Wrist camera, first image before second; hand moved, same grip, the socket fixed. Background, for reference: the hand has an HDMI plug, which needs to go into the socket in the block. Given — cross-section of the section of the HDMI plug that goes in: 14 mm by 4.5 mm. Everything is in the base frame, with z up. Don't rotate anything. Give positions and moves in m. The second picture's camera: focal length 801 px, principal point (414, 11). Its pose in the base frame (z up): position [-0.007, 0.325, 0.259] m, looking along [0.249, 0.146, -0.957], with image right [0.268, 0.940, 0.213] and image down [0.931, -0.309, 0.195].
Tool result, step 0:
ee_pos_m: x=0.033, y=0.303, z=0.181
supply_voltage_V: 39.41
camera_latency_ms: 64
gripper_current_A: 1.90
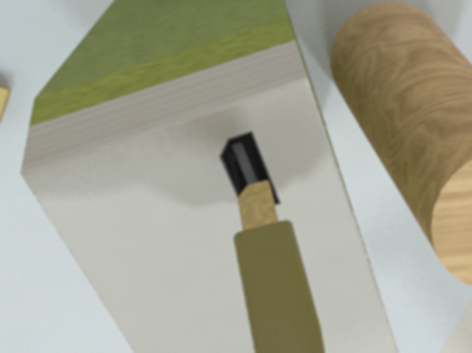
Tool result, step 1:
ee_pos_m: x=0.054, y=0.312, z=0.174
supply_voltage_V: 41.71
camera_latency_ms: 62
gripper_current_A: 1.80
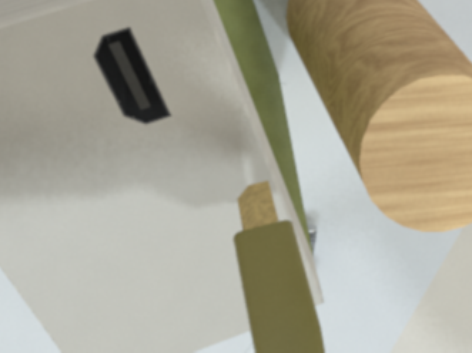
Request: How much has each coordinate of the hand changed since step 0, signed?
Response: x=0.021, y=0.009, z=-0.007
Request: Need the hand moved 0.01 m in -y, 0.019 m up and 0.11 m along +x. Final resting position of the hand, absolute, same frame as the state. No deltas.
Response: x=0.164, y=0.302, z=0.193
